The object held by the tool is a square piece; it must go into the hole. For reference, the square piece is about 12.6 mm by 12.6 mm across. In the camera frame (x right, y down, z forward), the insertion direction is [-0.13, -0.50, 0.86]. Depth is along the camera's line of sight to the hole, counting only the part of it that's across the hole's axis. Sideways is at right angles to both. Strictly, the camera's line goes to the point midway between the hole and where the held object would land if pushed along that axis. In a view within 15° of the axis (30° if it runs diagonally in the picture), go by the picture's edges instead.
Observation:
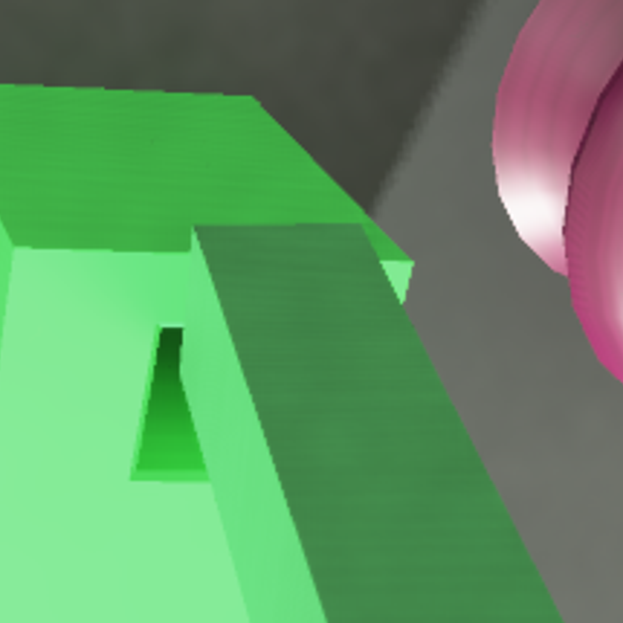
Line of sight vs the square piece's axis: 29°
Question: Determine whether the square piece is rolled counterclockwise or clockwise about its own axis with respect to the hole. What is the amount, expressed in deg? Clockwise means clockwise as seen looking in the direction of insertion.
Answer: 6° counterclockwise
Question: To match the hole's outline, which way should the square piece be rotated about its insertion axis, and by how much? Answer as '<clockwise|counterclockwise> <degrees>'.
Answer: clockwise 6
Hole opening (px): (226, 405)
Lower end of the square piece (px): (268, 299)
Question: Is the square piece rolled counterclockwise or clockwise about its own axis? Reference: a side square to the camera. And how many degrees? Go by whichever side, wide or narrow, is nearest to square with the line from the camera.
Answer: 24° clockwise
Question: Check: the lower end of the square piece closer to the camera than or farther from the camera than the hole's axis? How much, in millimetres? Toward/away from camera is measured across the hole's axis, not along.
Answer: 8 mm closer
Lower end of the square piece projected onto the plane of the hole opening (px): (253, 280)
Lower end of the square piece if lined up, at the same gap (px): (240, 426)
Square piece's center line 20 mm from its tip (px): (319, 433)
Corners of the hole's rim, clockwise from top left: (163, 330), (318, 335), (286, 476), (137, 474)
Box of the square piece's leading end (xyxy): [179, 223, 360, 372]
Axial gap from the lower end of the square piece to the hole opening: 4 mm
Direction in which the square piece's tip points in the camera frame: [0.00, -0.56, 0.83]
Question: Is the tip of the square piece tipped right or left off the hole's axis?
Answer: Right
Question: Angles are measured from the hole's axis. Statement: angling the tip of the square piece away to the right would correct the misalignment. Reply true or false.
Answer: false
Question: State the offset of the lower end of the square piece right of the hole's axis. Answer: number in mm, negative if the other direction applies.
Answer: 7
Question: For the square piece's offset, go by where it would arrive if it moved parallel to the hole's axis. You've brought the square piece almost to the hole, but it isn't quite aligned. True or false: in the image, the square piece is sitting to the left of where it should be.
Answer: False
